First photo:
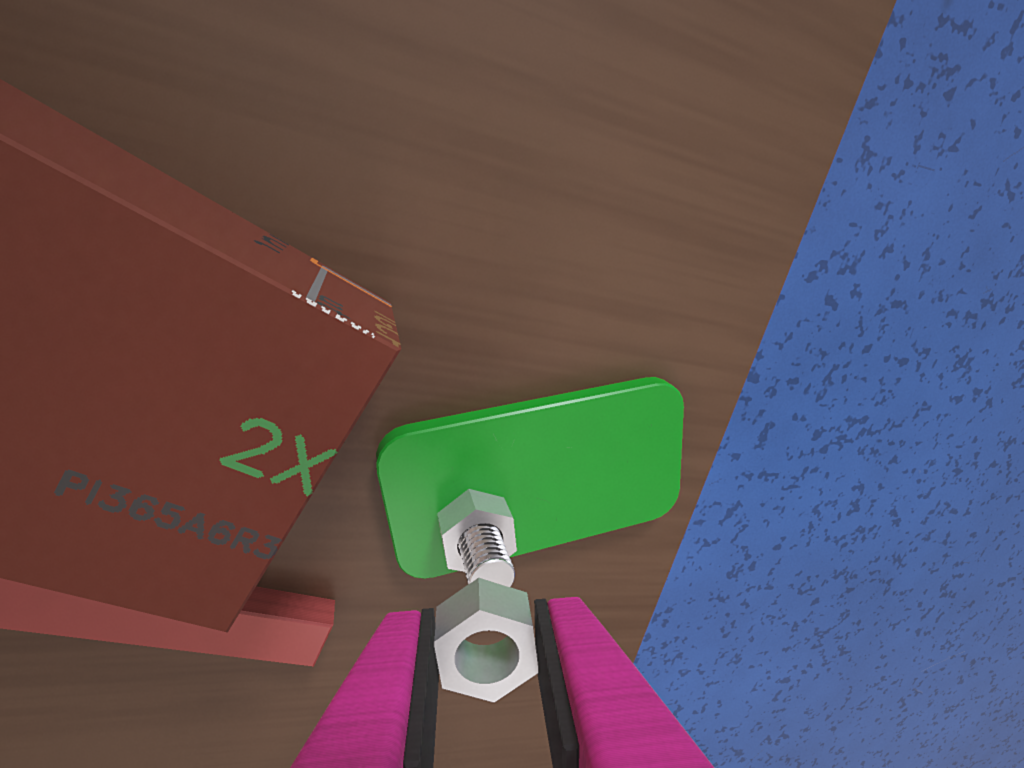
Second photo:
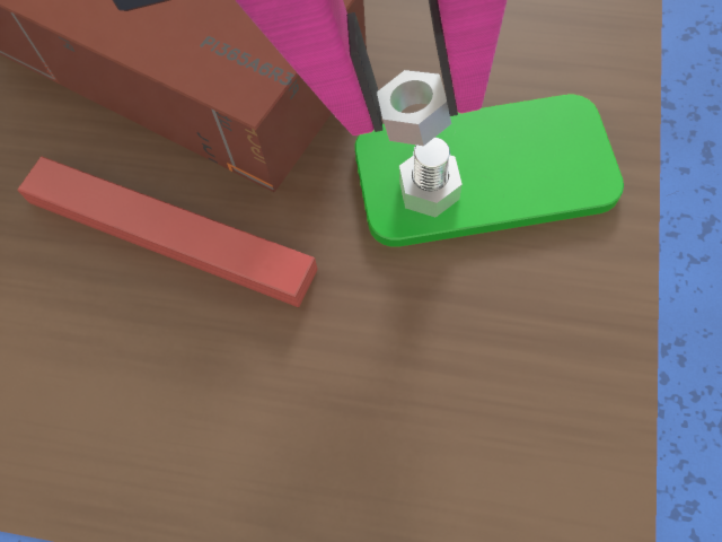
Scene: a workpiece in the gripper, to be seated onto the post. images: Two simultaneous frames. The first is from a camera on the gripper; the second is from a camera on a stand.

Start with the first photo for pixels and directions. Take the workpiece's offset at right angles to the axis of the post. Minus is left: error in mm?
-4.2 mm
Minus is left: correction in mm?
4.2 mm
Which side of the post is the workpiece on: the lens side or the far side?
the lens side
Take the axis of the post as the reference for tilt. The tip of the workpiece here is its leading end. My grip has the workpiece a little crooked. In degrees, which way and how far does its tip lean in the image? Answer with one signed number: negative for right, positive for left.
-9°
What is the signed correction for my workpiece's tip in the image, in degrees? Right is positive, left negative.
-9°
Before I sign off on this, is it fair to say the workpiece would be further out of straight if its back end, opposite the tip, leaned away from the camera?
No
